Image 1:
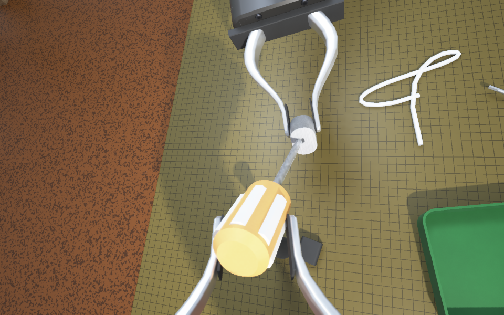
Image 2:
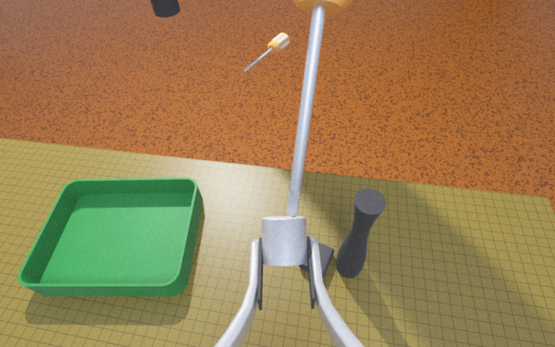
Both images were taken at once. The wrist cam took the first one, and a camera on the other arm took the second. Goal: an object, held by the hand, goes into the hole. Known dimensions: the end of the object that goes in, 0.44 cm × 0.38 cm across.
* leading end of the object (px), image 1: (299, 141)
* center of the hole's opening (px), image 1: (301, 140)
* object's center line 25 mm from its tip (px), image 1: (291, 156)
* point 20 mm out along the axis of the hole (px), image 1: (302, 159)
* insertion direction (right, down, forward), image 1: [0.10, -0.62, 0.77]
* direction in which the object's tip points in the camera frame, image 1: [0.33, -0.39, 0.86]
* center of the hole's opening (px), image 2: (288, 217)
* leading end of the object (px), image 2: (291, 215)
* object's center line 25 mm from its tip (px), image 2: (300, 149)
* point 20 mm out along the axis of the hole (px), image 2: (286, 164)
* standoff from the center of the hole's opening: 0.7 mm
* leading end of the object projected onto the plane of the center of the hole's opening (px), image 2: (291, 217)
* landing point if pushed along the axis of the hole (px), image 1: (299, 141)

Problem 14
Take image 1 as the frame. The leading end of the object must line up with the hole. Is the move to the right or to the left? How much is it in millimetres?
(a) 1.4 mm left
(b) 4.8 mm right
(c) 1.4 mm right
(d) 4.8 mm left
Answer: c

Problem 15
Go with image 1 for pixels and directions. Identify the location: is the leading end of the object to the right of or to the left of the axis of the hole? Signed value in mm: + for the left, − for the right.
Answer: 1.4

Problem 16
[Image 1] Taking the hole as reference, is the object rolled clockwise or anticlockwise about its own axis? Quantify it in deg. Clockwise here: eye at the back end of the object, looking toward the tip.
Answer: Hard to tell from this view: somewhere between 27.0° clockwise and 17.0° anticlockwise. I'd look again from closer, or from another side.

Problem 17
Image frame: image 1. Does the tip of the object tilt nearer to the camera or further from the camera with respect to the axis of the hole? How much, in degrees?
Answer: further, 15.9°

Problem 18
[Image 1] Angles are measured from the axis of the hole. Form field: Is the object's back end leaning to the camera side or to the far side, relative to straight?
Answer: The back end leans 15.9° to the camera side.
